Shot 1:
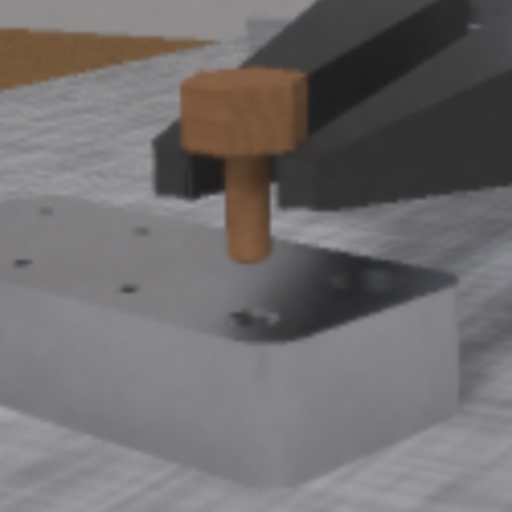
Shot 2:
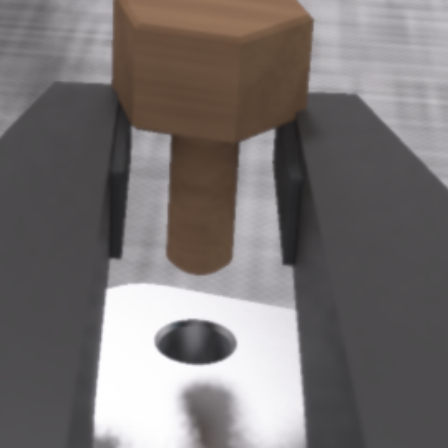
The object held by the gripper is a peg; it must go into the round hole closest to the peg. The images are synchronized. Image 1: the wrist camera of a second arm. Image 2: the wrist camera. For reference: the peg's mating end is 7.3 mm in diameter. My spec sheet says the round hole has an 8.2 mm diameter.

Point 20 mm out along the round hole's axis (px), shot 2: [203, 183]
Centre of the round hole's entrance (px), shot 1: [251, 318]
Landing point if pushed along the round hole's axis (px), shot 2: [194, 341]
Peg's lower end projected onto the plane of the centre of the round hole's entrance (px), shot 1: [251, 319]

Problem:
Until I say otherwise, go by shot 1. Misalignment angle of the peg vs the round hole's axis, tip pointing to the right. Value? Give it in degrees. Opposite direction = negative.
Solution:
0
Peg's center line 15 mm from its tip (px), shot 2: [205, 139]
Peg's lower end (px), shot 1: [249, 259]
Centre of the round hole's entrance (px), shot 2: [195, 341]
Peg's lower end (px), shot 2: [198, 263]
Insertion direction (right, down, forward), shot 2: [-0.05, 0.90, 0.44]
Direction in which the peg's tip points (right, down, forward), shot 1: [0.02, 0.97, 0.22]
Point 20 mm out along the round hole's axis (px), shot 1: [247, 201]
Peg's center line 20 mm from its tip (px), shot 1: [245, 140]
